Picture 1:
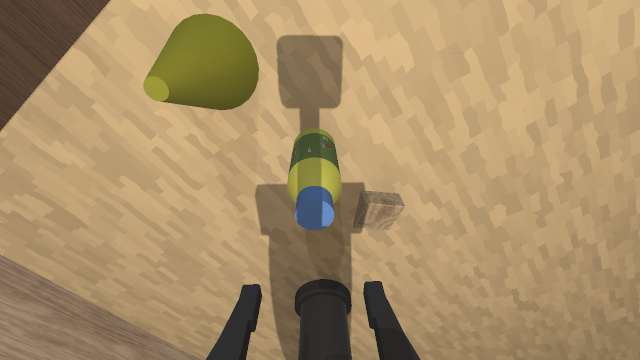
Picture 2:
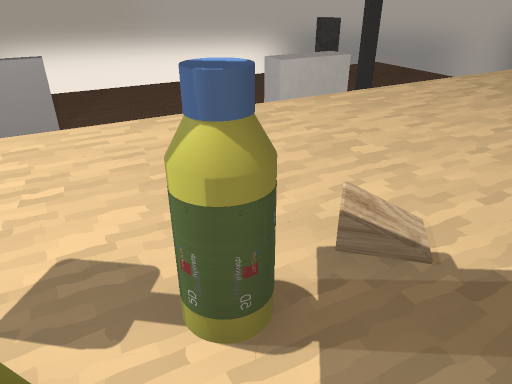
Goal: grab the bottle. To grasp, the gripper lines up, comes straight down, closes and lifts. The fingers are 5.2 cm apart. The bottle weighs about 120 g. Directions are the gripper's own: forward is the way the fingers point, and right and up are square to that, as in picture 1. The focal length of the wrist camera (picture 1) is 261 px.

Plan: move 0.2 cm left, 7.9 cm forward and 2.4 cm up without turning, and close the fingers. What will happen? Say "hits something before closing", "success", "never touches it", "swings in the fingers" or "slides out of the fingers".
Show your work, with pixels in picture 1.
Open fingertips: [272, 173] and [344, 172]
Their height above the table: 10.2 cm
Way in: clear.
Between the pads: nothing. They close 0.8 cm to the side of it.
Answer: never touches it
